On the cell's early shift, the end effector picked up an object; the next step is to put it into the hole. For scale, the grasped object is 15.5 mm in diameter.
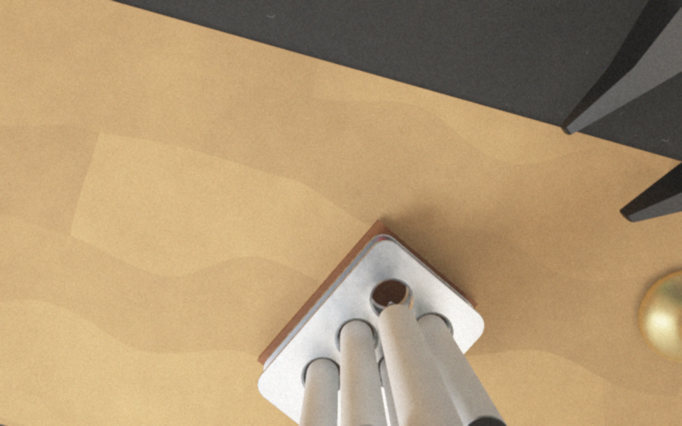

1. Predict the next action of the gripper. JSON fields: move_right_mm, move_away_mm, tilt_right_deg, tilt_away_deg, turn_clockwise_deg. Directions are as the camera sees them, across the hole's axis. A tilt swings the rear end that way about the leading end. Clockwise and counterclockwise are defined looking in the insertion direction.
{"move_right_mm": 1.0, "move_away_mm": 0.0, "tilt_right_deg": 0, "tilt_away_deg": 0, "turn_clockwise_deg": 0}
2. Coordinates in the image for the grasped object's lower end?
(390, 303)
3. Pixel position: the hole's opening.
(391, 299)
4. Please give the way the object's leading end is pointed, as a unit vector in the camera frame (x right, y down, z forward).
[0.00, -0.12, 0.99]
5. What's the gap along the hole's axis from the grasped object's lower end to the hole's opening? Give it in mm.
4.7 mm
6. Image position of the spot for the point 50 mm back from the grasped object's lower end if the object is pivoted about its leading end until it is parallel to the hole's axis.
(404, 346)
